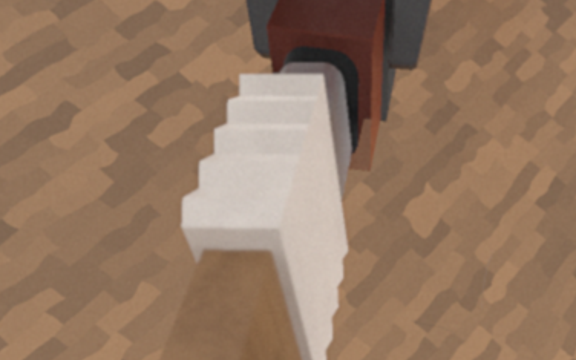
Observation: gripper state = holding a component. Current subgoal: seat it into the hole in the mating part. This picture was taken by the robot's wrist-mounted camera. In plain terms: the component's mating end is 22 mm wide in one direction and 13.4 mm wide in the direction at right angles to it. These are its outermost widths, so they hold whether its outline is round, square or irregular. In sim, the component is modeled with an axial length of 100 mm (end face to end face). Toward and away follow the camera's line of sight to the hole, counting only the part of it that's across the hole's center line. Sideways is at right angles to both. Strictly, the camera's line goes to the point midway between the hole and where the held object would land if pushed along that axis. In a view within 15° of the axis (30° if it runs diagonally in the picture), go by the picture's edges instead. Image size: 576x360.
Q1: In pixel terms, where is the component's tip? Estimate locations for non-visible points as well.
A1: [317, 114]

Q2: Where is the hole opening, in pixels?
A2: [323, 106]

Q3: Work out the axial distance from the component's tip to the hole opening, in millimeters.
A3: 5.1 mm

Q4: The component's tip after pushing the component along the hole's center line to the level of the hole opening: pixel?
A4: [321, 101]

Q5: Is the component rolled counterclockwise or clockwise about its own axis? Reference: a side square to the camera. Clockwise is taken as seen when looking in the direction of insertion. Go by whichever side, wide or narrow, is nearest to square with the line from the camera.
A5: counterclockwise

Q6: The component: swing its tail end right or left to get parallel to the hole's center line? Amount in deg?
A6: left, 1°

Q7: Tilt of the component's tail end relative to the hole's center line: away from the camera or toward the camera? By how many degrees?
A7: toward, 3°

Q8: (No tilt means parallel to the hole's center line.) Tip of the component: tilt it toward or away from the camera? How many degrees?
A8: Toward, 3°

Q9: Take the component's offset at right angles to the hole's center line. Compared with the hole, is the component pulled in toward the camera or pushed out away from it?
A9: Pulled in

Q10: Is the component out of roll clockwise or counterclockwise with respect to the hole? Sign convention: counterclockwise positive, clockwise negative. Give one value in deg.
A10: 6

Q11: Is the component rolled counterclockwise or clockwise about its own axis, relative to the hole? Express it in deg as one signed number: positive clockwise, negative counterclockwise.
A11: -6
